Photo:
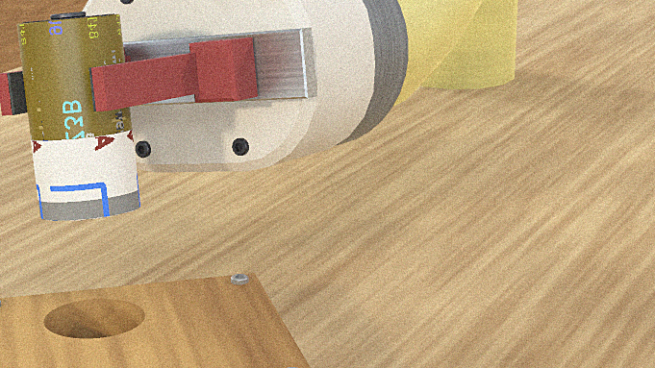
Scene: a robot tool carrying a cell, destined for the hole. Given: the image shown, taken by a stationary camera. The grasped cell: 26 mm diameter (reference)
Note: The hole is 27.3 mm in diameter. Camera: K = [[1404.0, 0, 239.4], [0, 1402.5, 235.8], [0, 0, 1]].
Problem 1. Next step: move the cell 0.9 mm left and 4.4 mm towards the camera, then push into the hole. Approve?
Not yet. That move goes the wrong way. Tilt the cell's rear end 3 degrees right and 10 degrees towards the camera, pivoting on its tip. Shift the cell 0.9 mm left and 4.4 mm away from the camera. Then slide it straight in.
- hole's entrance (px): (94, 317)
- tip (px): (90, 212)
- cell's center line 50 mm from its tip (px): (68, 18)
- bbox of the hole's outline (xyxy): [43, 298, 145, 338]
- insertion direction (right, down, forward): [0.03, 0.94, 0.34]
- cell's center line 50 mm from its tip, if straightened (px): (77, 20)
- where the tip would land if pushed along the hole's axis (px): (98, 324)
